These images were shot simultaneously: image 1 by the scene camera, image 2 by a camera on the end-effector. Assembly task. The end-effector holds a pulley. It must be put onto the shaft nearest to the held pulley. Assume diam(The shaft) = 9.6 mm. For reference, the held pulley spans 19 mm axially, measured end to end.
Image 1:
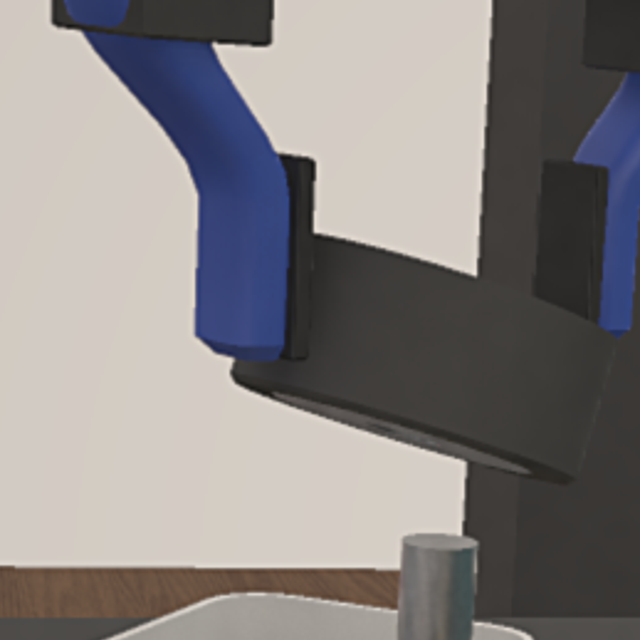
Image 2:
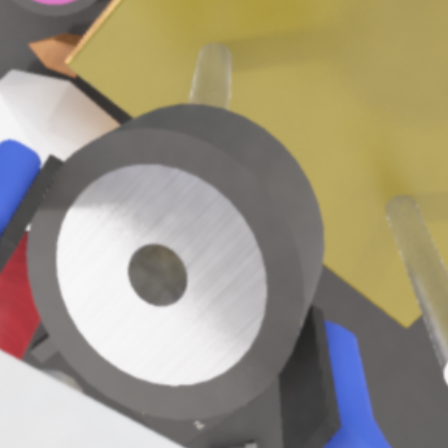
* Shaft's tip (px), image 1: [439, 541]
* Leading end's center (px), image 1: [403, 434]
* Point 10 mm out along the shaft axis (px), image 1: [444, 463]
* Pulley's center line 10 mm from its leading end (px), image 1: [426, 358]
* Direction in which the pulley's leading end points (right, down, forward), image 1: [-0.28, 0.96, -0.05]
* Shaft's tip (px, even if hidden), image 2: [201, 166]
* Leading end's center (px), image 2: [199, 228]
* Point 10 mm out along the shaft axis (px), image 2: [197, 192]
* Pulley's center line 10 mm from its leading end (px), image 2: [178, 251]
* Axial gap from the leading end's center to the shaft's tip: 13.2 mm
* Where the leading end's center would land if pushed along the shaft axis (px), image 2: [203, 190]
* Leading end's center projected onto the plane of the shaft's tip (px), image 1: [398, 537]
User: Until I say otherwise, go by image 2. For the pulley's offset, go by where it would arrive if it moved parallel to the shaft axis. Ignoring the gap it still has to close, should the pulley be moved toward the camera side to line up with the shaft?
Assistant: Yes
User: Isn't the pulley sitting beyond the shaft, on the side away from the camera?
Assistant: Yes
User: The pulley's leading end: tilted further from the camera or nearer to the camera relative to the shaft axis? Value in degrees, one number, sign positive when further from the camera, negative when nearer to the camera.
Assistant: +8
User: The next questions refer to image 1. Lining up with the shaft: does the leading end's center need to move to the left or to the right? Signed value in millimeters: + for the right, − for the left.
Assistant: +5.1
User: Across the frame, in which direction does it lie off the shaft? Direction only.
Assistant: left
